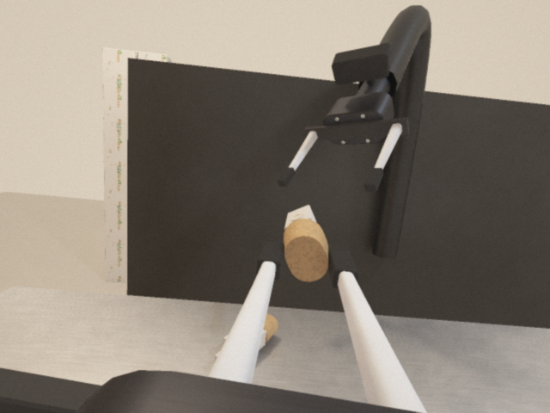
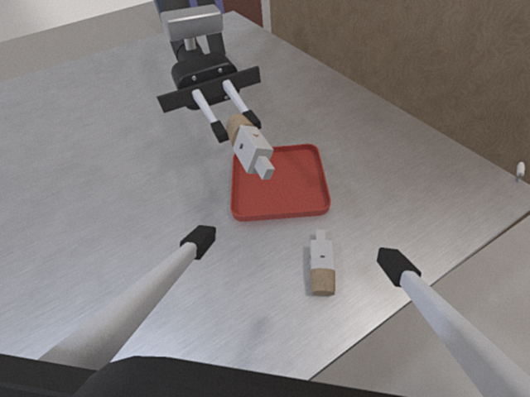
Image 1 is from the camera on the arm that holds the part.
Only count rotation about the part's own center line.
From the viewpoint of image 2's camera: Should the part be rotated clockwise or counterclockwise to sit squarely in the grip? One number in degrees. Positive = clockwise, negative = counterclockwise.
-29.1
